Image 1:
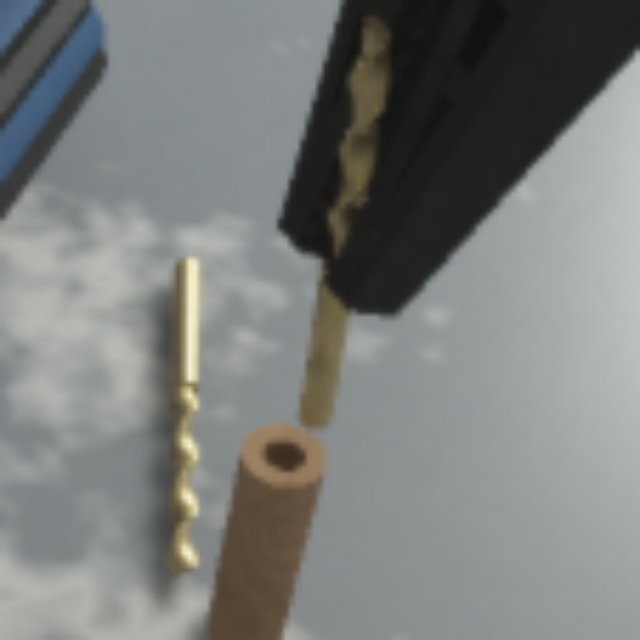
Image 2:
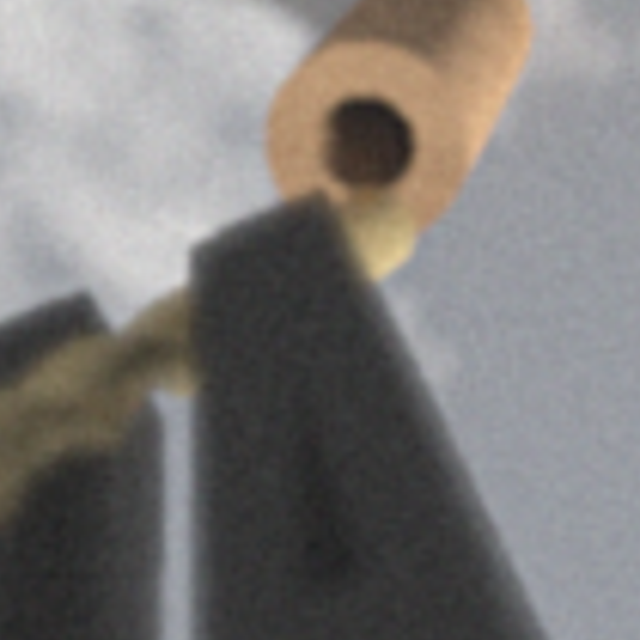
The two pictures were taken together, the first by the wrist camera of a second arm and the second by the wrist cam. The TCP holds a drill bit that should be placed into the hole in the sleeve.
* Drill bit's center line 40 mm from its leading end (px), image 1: (364, 107)

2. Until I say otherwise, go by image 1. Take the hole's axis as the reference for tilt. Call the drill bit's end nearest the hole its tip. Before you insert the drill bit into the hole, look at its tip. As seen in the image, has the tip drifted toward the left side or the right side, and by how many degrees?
The right side, 3 degrees

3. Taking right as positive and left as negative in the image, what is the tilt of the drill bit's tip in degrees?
3°
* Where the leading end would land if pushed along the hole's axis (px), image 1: (307, 449)

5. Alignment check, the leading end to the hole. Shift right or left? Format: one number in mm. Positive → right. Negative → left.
-2.0
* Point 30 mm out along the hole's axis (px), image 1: (339, 209)

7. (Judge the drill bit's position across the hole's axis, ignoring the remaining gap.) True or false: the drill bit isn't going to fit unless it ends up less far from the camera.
True

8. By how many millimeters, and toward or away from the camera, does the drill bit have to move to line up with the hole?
1.5 mm toward the camera.
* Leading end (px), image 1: (314, 419)
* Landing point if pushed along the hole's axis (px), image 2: (391, 202)

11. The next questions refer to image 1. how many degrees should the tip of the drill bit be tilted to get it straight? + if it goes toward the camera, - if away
+8°

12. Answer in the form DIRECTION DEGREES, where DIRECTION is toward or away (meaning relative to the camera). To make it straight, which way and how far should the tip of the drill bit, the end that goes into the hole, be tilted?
toward 8
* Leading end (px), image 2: (376, 228)
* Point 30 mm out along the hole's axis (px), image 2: (205, 371)
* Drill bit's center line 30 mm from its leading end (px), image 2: (76, 408)
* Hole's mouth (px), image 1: (284, 455)
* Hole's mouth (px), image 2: (365, 143)

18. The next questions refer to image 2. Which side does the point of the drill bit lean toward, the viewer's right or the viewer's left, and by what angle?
The viewer's right, 7°

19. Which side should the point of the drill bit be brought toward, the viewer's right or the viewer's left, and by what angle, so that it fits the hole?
The viewer's left, 7°

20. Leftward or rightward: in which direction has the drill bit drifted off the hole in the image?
Rightward

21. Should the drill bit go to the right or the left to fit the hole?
It should go to the left.
